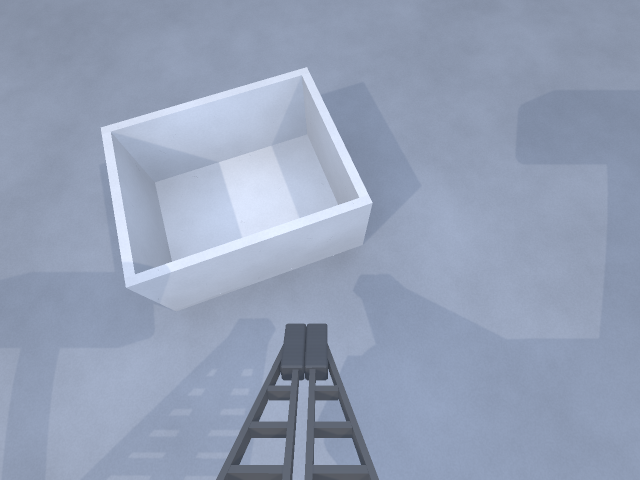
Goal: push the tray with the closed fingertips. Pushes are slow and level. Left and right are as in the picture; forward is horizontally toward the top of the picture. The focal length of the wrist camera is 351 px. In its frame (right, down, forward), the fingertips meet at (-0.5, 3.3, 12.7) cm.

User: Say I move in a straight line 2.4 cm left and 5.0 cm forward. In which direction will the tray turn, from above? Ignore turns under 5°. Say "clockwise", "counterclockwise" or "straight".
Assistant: straight

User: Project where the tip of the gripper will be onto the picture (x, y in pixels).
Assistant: (251, 206)

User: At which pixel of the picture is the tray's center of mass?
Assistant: (243, 195)

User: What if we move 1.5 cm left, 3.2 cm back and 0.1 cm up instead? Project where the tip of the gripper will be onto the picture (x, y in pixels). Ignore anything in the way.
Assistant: (260, 429)

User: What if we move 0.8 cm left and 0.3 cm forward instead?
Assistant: (285, 321)

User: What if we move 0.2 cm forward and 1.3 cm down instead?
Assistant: (308, 329)

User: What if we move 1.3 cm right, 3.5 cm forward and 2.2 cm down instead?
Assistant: (338, 257)

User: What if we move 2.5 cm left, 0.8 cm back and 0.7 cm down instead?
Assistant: (239, 353)
